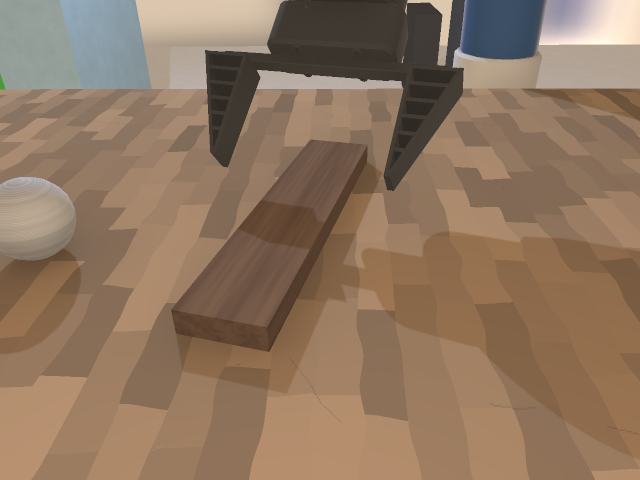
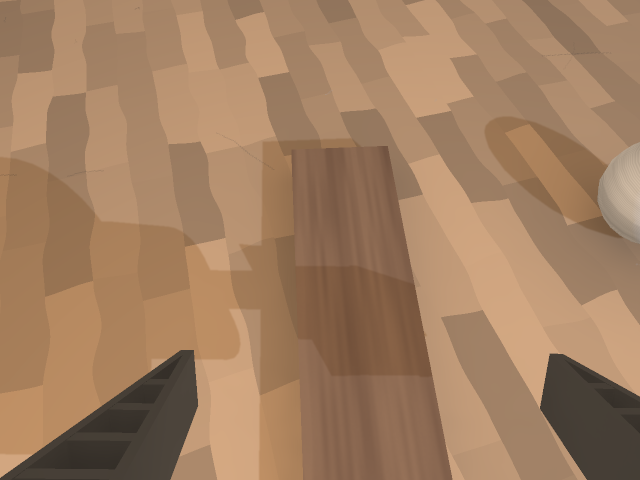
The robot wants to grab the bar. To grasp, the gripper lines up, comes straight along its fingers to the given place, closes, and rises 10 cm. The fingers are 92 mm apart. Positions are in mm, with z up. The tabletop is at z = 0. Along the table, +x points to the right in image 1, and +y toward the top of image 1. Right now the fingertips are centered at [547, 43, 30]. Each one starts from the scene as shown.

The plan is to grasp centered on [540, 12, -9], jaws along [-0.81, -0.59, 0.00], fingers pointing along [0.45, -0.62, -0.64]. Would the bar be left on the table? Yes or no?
Yes

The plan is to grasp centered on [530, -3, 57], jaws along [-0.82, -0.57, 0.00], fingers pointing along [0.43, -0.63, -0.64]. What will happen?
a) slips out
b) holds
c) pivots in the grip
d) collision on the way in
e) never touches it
e

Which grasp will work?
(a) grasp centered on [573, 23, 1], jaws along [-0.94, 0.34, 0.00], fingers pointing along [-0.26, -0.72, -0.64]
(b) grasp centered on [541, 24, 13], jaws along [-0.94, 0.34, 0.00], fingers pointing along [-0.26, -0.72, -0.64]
(b)

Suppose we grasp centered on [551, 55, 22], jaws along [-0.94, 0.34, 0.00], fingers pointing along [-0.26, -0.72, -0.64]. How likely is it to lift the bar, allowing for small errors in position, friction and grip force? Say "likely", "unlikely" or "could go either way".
unlikely

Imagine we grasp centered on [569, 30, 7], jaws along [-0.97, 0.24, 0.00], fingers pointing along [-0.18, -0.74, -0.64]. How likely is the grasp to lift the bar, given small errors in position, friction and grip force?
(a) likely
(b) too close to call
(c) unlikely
b
